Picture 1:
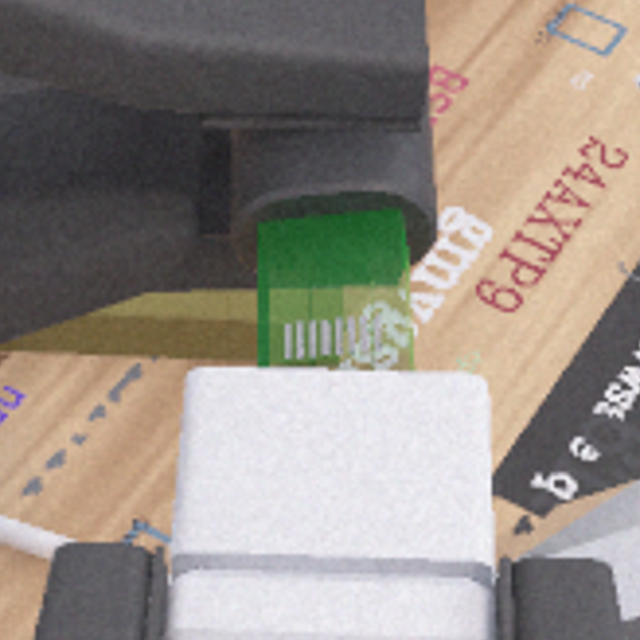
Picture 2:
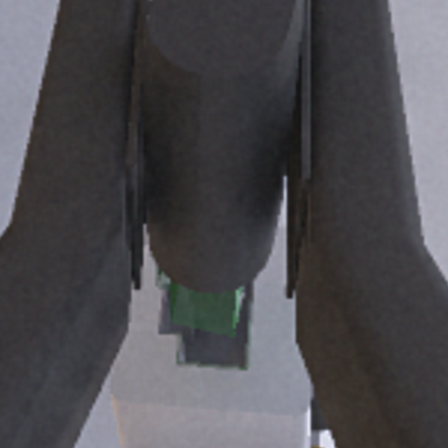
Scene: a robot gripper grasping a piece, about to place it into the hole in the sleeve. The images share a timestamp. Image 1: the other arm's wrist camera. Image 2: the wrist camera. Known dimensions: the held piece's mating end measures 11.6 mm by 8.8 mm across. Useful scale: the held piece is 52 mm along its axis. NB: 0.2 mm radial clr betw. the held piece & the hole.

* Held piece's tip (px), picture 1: (338, 386)
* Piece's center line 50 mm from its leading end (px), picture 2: (224, 9)
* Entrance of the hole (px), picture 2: (216, 311)
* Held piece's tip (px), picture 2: (213, 278)
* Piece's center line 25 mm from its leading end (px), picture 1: (332, 150)
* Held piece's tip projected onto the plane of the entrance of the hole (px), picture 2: (215, 310)

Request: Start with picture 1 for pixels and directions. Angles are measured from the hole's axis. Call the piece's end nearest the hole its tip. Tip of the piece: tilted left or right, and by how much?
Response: Right by 2.4°
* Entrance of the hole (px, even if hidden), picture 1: (334, 460)
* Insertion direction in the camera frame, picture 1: [-0.06, 0.77, -0.63]
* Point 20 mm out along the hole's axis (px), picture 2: (210, 219)
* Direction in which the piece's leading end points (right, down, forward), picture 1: [-0.01, 0.80, -0.59]

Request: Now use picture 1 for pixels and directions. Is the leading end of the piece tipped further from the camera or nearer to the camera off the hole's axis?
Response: Further

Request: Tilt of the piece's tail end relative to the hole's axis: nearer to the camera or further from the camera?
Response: Nearer

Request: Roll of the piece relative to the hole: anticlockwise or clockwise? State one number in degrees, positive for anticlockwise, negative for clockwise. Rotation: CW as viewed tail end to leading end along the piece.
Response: -7.8

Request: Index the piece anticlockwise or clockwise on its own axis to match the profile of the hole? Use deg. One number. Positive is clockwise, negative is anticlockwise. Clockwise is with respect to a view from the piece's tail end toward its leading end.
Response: -7.8
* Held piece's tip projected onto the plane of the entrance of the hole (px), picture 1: (335, 461)
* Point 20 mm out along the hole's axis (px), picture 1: (339, 265)

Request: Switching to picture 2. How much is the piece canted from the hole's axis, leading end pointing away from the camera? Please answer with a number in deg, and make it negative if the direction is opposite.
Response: +2.8

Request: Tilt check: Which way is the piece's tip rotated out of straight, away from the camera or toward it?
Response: The tip is rotated 2.8° away from the camera.
